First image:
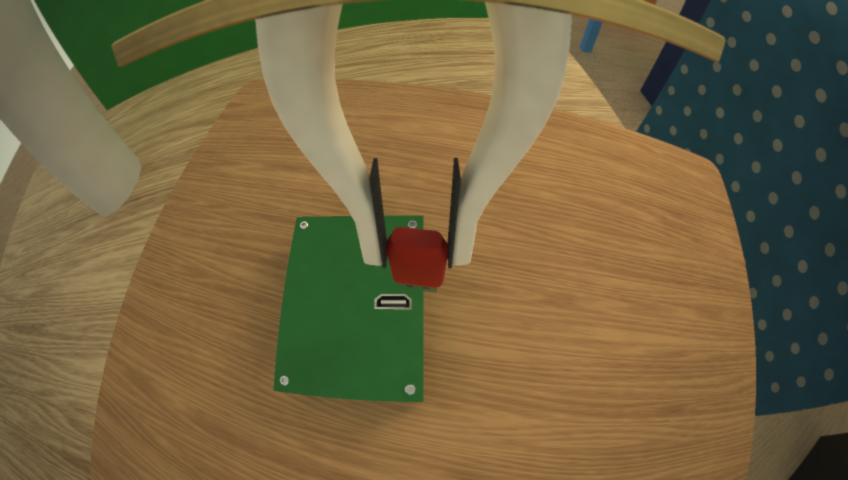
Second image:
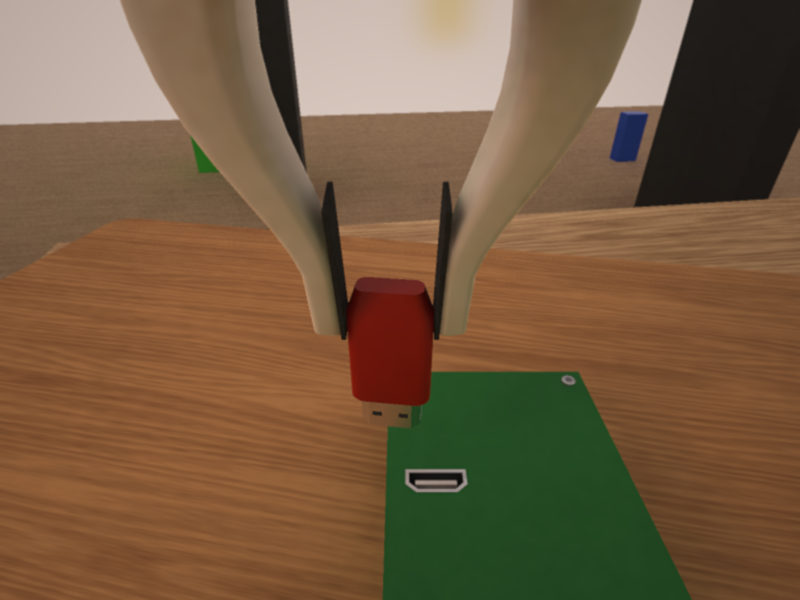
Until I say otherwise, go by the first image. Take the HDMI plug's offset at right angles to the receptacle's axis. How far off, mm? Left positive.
-11.6 mm
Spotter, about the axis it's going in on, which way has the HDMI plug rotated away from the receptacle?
Clockwise
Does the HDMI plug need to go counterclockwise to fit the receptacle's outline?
Yes
